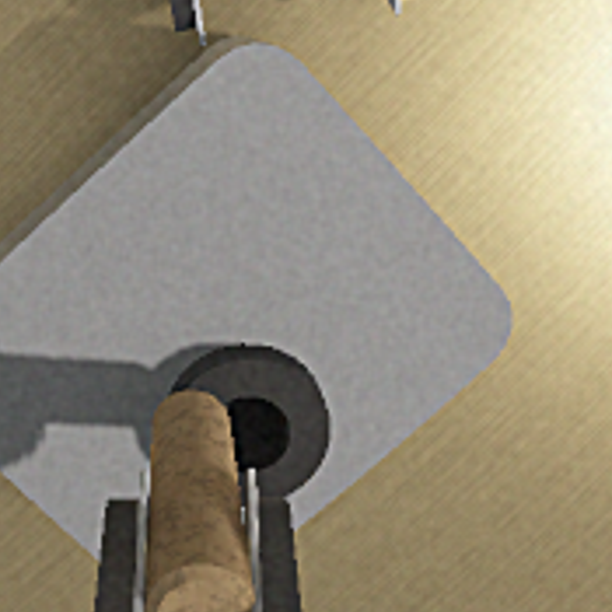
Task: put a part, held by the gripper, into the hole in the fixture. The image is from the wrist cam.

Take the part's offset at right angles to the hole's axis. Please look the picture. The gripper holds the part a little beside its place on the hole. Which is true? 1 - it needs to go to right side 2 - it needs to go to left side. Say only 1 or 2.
1
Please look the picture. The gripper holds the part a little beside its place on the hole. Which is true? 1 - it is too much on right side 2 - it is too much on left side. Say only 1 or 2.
2
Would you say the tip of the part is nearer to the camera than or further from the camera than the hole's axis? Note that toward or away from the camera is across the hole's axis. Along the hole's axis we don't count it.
Nearer
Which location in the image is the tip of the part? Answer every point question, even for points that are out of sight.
x=190, y=422
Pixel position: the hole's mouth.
x=248, y=435
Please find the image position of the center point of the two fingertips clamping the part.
x=197, y=520
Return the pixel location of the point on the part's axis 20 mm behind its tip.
x=193, y=485
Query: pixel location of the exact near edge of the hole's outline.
x=243, y=396
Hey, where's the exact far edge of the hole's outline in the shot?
x=252, y=472
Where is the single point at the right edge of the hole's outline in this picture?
x=290, y=430
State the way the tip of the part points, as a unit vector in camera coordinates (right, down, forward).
[-0.03, -0.11, 0.99]
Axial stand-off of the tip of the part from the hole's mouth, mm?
3.3 mm
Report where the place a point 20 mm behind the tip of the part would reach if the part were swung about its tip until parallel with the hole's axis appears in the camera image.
x=193, y=485
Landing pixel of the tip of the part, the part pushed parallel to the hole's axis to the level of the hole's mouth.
x=190, y=413
